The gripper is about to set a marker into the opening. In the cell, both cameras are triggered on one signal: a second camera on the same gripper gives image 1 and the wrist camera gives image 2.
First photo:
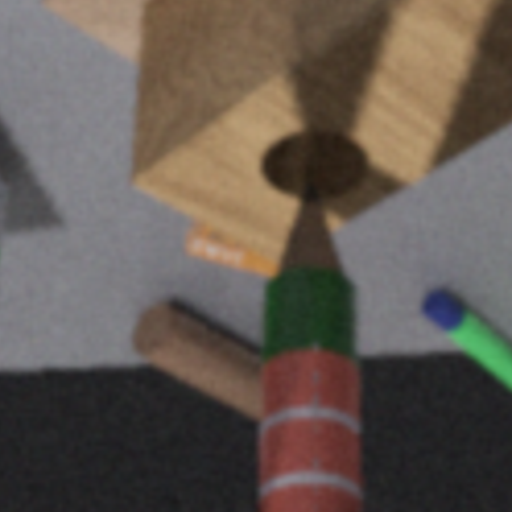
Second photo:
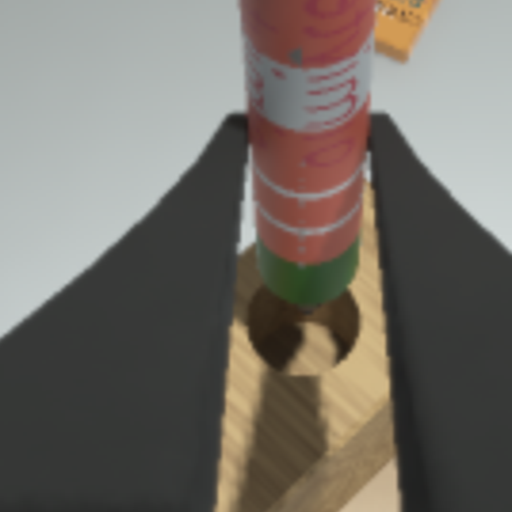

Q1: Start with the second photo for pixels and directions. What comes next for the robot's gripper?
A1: It's lined up and straight, so push it straight in.

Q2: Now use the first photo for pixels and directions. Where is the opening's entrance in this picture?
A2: (315, 166)

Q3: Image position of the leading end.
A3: (310, 185)

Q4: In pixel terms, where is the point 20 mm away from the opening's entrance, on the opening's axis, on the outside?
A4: (315, 272)

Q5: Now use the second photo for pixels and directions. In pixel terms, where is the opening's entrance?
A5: (303, 321)

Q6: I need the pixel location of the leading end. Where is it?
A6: (308, 310)

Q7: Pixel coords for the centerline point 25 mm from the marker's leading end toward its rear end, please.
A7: (308, 242)

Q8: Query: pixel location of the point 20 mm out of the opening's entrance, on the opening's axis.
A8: (302, 269)

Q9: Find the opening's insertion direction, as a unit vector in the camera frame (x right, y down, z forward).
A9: [0.00, 0.48, 0.88]

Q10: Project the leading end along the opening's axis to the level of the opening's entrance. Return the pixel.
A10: (308, 319)

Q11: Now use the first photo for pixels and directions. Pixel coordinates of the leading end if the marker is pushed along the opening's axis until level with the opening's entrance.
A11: (310, 167)

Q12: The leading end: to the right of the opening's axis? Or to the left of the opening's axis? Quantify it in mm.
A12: 0.8 mm left
